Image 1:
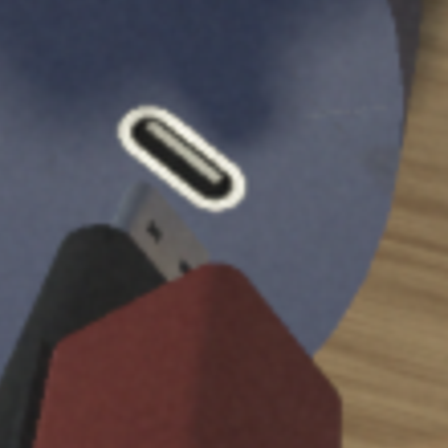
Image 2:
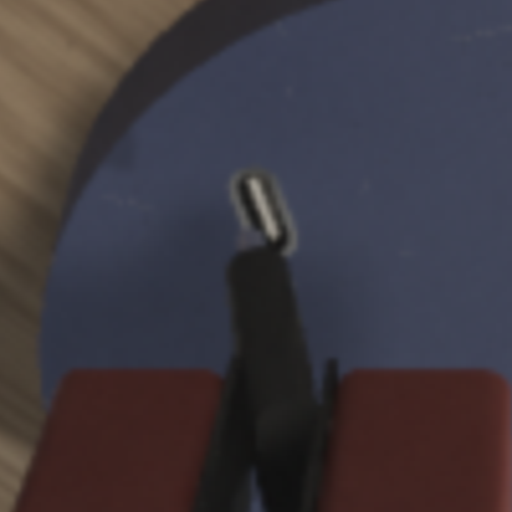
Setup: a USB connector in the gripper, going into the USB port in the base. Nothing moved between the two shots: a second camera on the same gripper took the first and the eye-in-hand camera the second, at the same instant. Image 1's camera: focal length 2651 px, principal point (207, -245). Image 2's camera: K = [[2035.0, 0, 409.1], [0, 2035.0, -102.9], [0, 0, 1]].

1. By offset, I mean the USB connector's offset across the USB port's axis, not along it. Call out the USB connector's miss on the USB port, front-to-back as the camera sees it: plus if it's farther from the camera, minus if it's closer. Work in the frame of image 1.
-0.8 mm
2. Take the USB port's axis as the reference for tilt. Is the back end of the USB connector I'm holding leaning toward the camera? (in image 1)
No.
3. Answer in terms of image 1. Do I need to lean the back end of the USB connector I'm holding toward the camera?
Yes.
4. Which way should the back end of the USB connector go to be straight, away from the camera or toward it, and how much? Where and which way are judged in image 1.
Toward the camera, 6 degrees.
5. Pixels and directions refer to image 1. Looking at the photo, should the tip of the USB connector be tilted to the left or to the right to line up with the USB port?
To the left.
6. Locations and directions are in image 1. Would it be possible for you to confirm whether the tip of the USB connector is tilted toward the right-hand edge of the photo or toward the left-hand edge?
It is tilted toward the right-hand edge.
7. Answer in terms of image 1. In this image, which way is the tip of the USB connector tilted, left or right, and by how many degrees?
Right, 5 degrees
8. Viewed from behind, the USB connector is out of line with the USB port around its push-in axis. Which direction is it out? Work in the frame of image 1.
Clockwise
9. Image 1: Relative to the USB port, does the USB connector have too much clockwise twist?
Yes.
